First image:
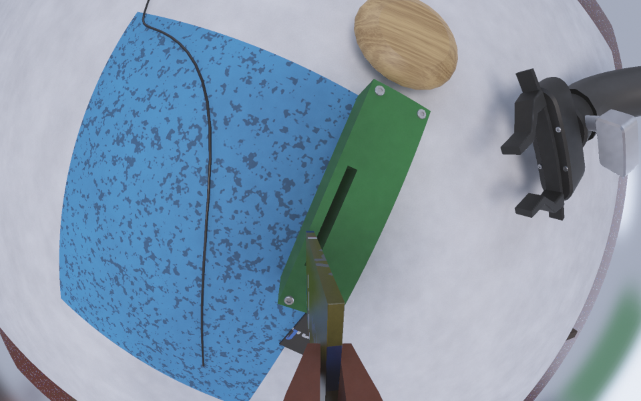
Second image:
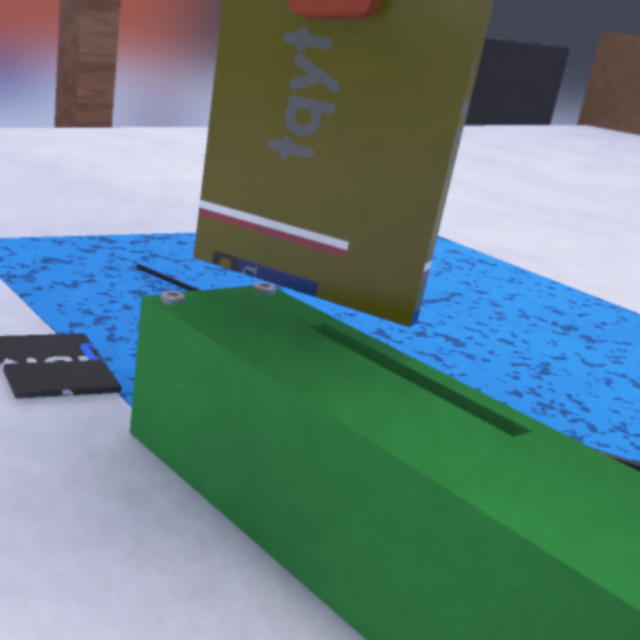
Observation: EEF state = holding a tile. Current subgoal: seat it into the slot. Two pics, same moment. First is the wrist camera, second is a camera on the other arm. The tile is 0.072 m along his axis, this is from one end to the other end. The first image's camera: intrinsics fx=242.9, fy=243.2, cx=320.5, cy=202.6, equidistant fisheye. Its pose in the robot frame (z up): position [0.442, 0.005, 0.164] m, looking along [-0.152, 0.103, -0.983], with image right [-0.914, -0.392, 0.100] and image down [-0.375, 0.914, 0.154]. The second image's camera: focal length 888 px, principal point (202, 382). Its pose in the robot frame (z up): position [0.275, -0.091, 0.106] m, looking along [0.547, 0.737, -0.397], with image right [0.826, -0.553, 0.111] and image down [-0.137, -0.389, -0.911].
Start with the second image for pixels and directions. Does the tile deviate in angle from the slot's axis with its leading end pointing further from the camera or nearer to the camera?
Further
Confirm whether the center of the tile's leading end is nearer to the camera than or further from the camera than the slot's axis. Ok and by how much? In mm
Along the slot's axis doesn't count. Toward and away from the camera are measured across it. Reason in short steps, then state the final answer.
The second image: leading end at (298, 289), slot at (407, 373)
The first image: leading end at (310, 282), slot at (330, 219)
Let g be the gap along the axis, d the offset away from the second image's camera, and s the offset to the right in the second image
s ≈ -27.2 mm
In the second image it looks 14.2 mm out along the axis: 0.94 g + 0.35 d + 0.03 s = 14.2
In the first image it looks -27.6 mm across the axis (right is positive): -0.98 d + 0.19 s = -27.6
Solving: g = 7.5 mm, d = 22.9 mm
Answer: 22.9 mm further
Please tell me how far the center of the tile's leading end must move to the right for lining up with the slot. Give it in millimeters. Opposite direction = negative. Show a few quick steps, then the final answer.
Leading end at (298, 289), slot at (407, 373)
Gap along the axis ≈ 7.4 mm
Pushed straight in, it lands at (293, 318)
Its miss has a component of 121.3 px to the left
Scale that way ≈ 4.46 px/mm
Offset = 121.3 / 4.46 = 27.2 mm
Answer: 27.2
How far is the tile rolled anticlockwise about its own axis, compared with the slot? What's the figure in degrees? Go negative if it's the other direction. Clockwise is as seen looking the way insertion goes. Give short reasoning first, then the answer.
Across its leading end, its midline runs from (197, 256) to (413, 326)
Matched to the slot, that would run from (228, 250) to (384, 336)
So it's rolled about 23° anticlockwise
Answer: 23
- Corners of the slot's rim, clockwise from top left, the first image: (347, 165), (357, 169), (313, 268), (304, 265)
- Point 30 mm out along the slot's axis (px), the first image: (340, 234)
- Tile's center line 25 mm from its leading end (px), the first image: (315, 305)
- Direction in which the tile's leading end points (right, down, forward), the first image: [-0.13, -0.13, 0.98]
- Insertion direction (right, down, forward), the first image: [-0.10, -0.15, 0.98]
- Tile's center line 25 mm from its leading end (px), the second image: (316, 184)
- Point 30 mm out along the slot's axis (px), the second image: (438, 235)
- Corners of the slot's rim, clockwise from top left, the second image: (306, 326), (325, 323), (532, 431), (513, 436)
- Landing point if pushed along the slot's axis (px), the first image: (309, 276)
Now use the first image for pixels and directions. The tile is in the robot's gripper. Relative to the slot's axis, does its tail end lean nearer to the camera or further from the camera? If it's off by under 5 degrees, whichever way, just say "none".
none
